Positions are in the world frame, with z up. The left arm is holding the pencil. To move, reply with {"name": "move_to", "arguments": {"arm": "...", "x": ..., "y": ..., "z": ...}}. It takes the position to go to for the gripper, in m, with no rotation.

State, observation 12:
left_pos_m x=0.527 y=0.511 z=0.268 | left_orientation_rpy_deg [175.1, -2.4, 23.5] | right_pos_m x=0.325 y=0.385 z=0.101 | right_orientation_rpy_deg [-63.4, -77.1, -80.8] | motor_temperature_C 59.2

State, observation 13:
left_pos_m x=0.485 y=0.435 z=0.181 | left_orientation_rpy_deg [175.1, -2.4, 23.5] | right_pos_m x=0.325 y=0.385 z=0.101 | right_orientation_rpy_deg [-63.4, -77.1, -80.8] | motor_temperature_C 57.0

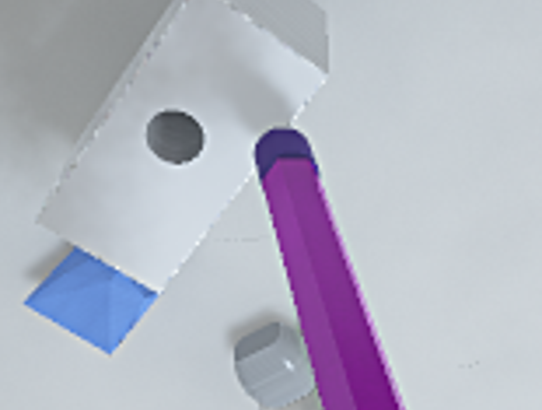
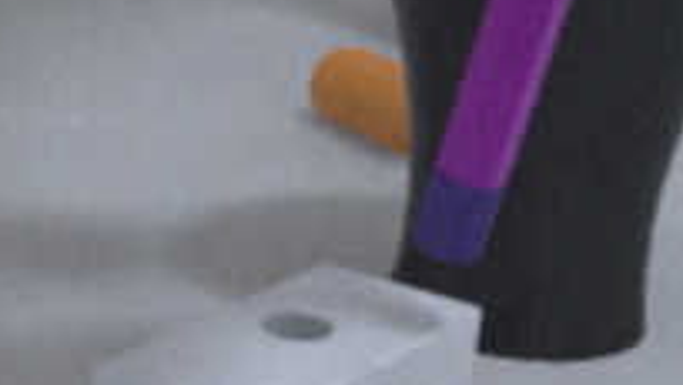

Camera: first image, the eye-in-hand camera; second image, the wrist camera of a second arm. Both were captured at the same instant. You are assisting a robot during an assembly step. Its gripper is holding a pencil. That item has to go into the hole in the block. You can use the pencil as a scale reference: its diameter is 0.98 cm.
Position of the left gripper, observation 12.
x=0.527 y=0.511 z=0.268
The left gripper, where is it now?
x=0.485 y=0.435 z=0.181
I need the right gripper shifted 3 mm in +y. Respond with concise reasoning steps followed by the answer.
Now at x=0.325 y=0.385 z=0.101
Move by x=0.000 y=0.003 z=0.000
x: 0.325 + 0.000 = 0.325
y: 0.385 + 0.003 = 0.388
z: 0.101 + 0.000 = 0.101
=> {"name": "move_to", "arguments": {"arm": "right", "x": 0.325, "y": 0.388, "z": 0.101}}
